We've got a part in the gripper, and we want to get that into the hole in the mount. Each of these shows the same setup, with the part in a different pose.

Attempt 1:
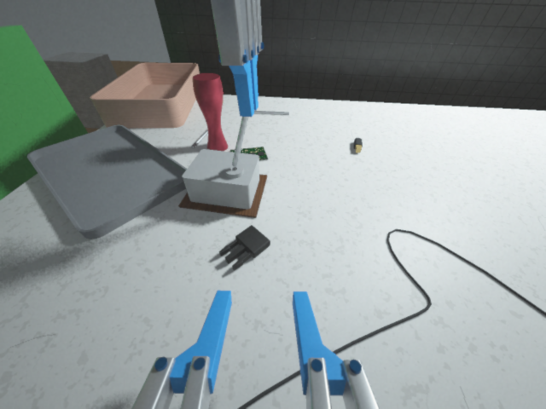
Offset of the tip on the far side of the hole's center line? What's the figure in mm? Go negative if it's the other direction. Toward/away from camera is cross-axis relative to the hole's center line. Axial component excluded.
+1.3

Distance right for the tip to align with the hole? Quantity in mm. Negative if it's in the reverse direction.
-0.6

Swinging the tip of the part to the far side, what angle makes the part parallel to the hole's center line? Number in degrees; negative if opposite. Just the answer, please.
-8

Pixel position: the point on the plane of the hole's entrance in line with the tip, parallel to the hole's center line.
(234, 168)

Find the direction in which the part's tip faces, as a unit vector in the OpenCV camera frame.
[-0.29, 0.61, 0.73]

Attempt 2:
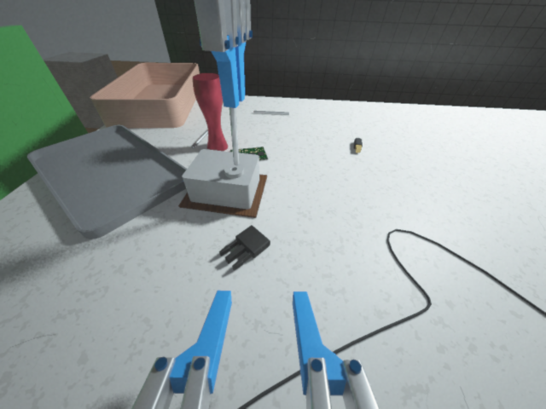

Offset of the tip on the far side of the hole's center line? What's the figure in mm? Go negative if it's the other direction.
-4.3

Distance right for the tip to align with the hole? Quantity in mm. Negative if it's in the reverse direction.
-3.1

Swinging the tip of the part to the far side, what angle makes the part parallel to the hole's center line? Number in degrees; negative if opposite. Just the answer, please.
-2

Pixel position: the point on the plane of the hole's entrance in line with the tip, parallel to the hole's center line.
(237, 171)

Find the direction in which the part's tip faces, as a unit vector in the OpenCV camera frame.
[-0.05, 0.68, 0.73]
